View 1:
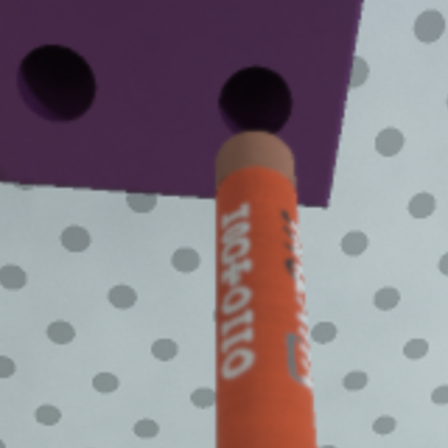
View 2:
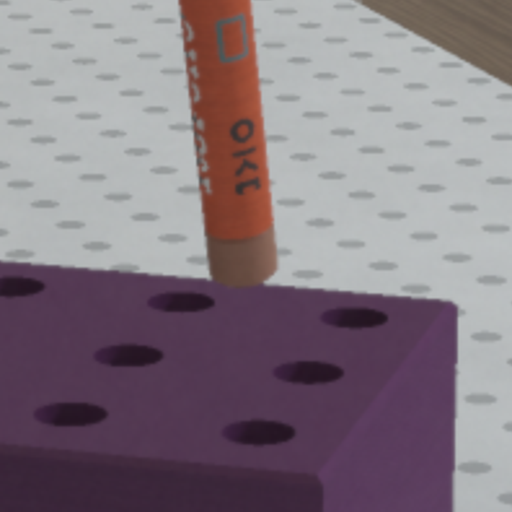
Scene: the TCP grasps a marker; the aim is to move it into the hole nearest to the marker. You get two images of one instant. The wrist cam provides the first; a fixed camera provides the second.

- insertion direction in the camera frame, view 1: [-0.14, -0.63, 0.77]

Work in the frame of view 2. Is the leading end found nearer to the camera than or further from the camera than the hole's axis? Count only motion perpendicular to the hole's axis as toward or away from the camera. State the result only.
further
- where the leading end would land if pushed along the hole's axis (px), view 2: (243, 429)
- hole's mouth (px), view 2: (258, 432)

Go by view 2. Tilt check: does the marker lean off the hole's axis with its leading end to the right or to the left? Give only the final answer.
right
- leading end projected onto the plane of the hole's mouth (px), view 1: (239, 97)
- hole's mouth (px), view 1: (255, 104)
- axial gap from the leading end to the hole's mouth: 27.8 mm
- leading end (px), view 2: (244, 273)

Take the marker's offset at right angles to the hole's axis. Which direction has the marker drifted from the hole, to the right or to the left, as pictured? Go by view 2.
It has drifted to the left.

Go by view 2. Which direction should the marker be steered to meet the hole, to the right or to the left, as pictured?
It should be steered to the right.
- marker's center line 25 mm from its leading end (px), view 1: (259, 270)

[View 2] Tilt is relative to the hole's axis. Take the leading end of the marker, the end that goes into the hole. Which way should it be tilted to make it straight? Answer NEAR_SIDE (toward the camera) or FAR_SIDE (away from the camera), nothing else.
NEAR_SIDE

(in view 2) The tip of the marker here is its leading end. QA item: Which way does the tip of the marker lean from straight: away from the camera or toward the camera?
The tip leans 11° away from the camera.
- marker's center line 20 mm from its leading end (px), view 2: (232, 168)
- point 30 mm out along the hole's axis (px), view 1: (274, 174)
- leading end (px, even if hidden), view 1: (254, 161)

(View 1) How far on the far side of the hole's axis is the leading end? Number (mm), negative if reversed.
-1.8

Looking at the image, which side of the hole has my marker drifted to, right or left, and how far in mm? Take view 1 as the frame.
Left, 2.5 mm

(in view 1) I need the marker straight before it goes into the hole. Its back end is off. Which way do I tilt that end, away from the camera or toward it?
Toward the camera.

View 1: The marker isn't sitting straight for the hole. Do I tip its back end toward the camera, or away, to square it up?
Toward
